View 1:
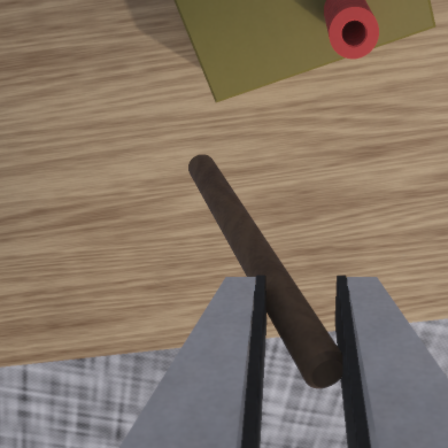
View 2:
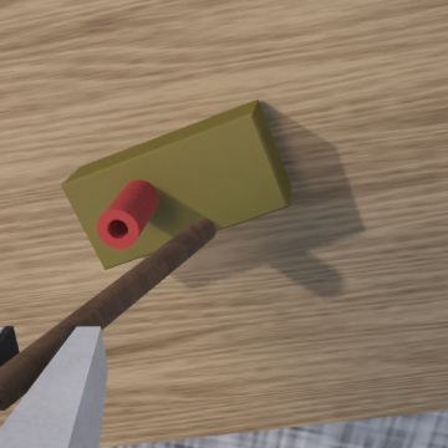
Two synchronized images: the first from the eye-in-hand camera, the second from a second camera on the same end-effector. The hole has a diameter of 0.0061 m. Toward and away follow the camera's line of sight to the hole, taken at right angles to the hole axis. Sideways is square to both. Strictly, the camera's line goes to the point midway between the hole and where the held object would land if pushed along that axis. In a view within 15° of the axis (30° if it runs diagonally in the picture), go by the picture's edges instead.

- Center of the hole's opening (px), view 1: (354, 33)
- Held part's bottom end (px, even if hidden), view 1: (200, 166)
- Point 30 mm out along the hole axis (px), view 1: (365, 64)
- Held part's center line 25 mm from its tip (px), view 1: (231, 215)
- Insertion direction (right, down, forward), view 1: [0.00, -0.53, 0.85]
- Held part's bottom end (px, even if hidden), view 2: (206, 227)
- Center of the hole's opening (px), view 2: (117, 229)
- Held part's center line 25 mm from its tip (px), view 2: (150, 272)
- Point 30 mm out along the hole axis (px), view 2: (88, 270)
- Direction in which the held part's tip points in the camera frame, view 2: [0.37, -0.44, 0.82]
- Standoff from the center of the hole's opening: 44.6 mm
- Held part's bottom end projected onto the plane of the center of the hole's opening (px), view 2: (228, 172)
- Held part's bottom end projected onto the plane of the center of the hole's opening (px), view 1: (220, 100)

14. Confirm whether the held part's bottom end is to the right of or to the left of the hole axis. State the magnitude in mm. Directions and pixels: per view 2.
19.3 mm right

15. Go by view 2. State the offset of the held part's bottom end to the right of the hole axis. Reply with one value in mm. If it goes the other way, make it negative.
+19.3

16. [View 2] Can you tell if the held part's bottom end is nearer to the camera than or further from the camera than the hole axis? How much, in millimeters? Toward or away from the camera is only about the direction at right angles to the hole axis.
32.9 mm nearer

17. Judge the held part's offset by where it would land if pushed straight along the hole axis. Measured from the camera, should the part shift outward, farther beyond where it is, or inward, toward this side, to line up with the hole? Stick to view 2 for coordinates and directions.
Outward

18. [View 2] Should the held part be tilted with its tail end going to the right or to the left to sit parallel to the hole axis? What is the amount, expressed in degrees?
15 degrees right

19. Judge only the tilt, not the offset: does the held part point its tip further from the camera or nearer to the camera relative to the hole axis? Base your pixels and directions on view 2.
Nearer

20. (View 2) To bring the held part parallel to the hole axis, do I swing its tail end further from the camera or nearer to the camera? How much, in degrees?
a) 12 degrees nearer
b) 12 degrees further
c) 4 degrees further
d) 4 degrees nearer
a

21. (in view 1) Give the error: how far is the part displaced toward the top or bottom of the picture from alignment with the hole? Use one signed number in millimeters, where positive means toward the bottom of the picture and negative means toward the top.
+16.8 mm

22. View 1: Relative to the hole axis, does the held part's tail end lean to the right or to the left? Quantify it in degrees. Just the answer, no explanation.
19 degrees right

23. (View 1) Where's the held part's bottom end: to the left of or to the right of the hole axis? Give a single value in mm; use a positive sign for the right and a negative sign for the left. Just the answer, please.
-34.3

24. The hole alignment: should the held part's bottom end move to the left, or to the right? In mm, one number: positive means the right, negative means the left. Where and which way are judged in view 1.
+34.3
